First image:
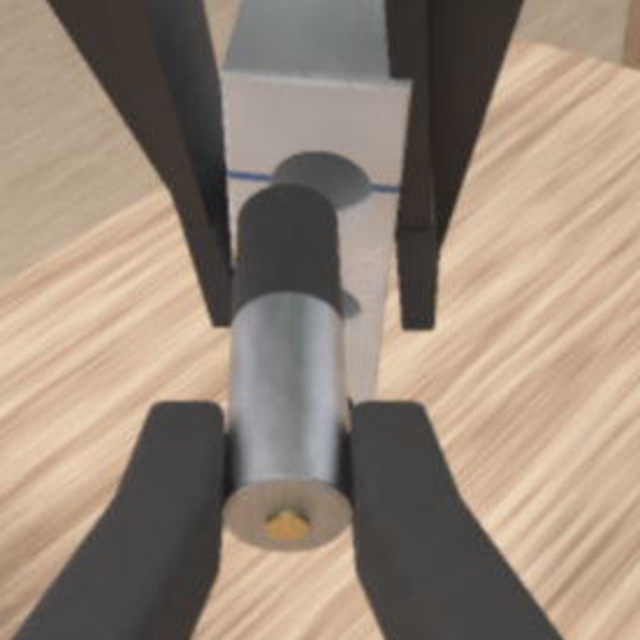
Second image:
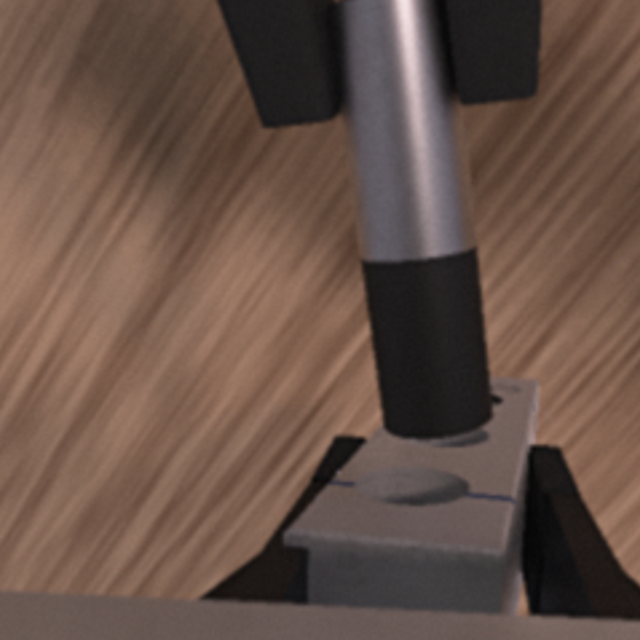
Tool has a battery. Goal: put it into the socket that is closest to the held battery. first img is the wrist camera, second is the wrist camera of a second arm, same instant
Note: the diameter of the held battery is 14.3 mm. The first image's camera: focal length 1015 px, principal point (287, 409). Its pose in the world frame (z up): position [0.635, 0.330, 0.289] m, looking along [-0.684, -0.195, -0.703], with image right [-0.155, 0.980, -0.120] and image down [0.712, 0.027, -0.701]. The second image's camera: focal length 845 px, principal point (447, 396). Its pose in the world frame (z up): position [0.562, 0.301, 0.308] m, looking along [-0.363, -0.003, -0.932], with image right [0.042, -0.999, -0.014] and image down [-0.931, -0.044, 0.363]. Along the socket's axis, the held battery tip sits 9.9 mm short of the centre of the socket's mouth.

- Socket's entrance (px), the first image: (320, 192)
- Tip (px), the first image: (287, 224)
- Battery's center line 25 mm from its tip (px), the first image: (287, 351)
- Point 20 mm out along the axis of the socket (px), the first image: (303, 293)
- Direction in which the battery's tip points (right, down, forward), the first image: [0.00, -0.75, 0.66]
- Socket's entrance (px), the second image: (412, 485)
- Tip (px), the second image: (438, 421)
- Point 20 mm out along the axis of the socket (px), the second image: (417, 339)
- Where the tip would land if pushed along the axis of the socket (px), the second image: (435, 494)
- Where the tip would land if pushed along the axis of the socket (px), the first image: (296, 176)
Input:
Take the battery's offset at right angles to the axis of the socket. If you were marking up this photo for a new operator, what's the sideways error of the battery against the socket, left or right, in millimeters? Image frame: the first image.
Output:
Left, 3.9 mm
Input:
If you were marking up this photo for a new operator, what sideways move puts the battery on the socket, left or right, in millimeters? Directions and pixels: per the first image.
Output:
Right, 3.9 mm
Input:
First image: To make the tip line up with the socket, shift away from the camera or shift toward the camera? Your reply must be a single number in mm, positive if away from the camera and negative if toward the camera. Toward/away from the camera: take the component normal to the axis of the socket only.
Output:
+2.3
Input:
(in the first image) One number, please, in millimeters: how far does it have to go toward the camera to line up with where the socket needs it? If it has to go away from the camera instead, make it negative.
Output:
-2.3 mm
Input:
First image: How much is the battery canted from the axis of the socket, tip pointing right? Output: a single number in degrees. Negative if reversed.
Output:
-7.0
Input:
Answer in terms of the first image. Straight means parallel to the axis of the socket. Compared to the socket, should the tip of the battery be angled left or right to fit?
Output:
Right.
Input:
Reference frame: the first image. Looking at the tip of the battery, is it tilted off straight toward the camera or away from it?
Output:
Away
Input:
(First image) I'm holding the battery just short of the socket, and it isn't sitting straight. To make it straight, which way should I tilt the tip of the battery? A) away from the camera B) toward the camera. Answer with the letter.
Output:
B
